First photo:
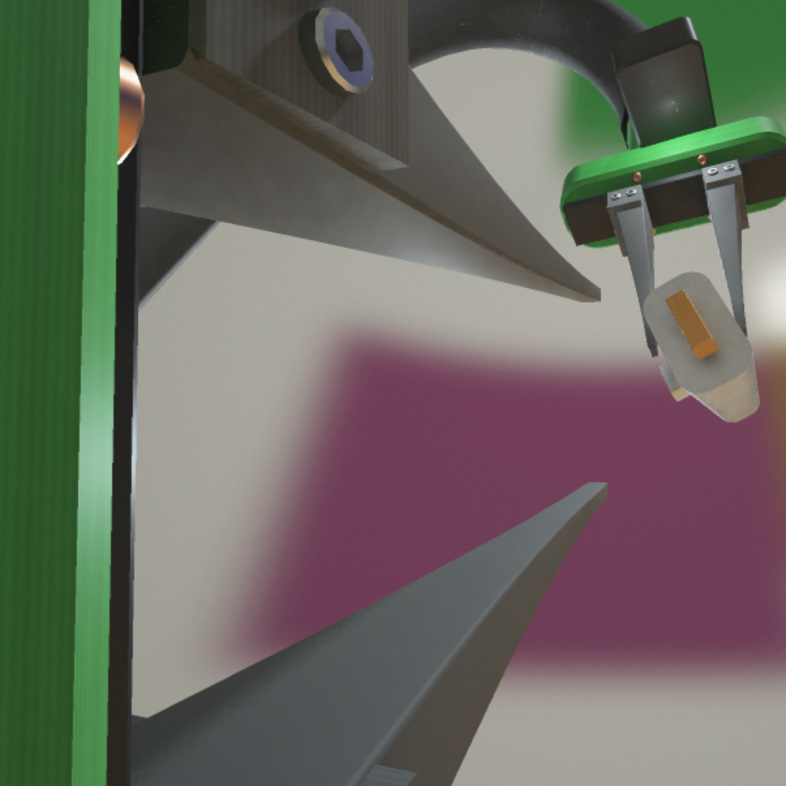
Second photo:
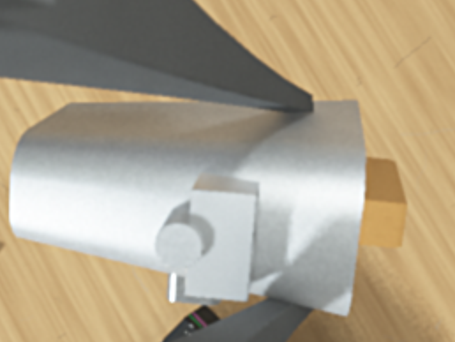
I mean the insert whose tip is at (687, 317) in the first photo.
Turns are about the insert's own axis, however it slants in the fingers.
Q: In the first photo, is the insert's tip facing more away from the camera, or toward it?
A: toward
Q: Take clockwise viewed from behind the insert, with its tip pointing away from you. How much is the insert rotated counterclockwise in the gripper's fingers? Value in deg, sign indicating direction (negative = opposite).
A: -17
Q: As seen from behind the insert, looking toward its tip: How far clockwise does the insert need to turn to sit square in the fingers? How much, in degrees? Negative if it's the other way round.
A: -17
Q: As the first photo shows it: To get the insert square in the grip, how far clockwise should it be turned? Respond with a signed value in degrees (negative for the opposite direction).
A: +17
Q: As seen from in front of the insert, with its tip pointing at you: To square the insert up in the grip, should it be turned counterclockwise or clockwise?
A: clockwise
